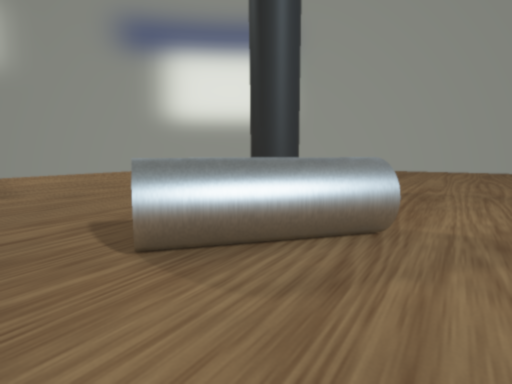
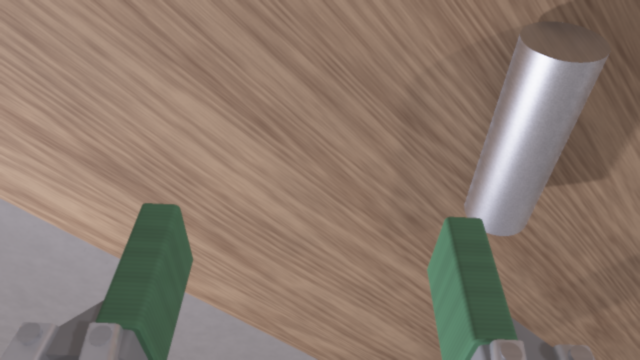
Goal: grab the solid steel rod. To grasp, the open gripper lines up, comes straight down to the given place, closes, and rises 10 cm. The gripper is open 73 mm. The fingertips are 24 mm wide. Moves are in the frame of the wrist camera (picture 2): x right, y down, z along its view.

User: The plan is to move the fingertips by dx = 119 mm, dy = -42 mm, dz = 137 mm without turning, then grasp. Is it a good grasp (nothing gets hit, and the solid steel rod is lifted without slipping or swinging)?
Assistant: Yes.

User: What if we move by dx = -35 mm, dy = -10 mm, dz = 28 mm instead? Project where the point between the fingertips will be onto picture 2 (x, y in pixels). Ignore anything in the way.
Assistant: [216, 201]

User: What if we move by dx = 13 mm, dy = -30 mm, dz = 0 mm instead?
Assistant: [355, 137]

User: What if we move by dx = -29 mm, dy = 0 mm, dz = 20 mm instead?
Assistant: [227, 231]

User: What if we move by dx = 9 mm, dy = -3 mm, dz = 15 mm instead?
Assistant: [338, 225]
